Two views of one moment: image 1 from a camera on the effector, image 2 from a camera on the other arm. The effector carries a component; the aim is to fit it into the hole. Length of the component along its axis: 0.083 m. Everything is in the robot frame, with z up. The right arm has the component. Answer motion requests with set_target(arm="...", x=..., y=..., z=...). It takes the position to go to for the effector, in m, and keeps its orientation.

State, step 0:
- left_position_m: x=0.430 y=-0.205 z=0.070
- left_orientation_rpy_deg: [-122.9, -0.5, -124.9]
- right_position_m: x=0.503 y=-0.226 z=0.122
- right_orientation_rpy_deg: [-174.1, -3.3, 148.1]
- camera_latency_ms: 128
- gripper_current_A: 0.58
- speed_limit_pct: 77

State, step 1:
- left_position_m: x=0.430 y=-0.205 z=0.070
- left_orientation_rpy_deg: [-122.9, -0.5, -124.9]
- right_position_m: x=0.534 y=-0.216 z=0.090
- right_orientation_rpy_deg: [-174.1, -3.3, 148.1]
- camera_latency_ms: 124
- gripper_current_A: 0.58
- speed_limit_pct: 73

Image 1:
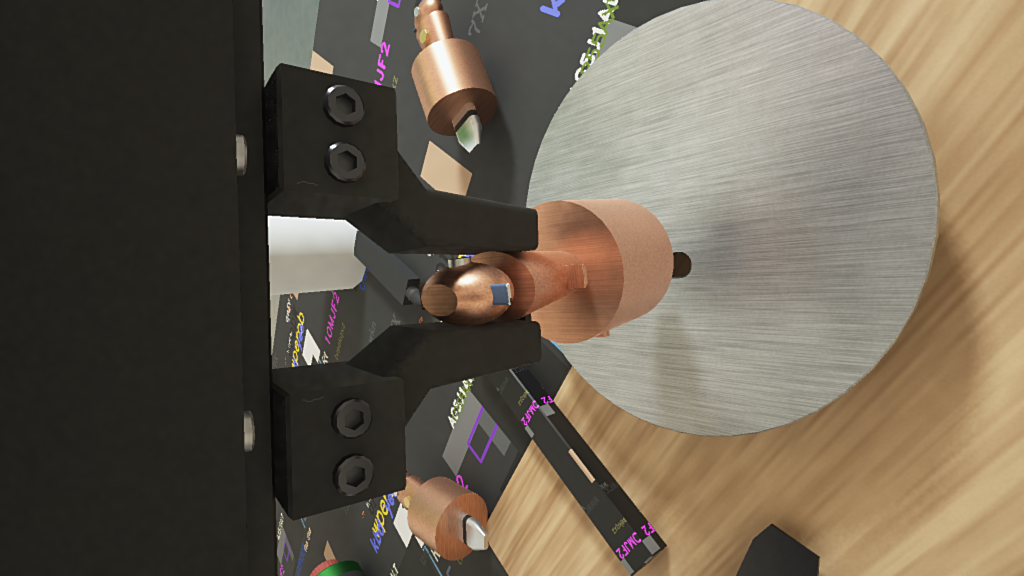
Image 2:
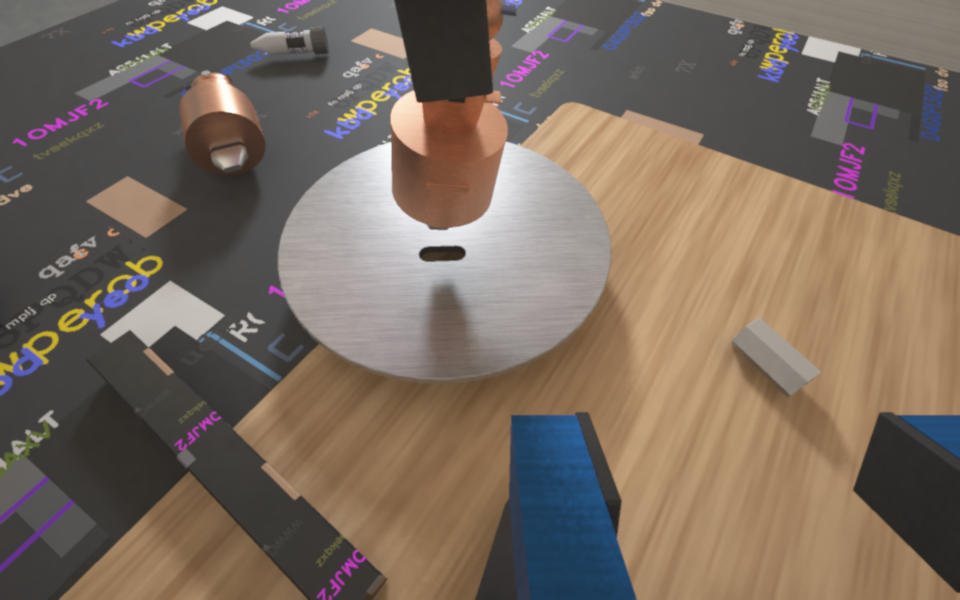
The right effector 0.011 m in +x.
set_target(arm="right", x=0.545, y=-0.216, z=0.090)
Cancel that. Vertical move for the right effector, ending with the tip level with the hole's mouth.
set_target(arm="right", x=0.534, y=-0.216, z=0.080)
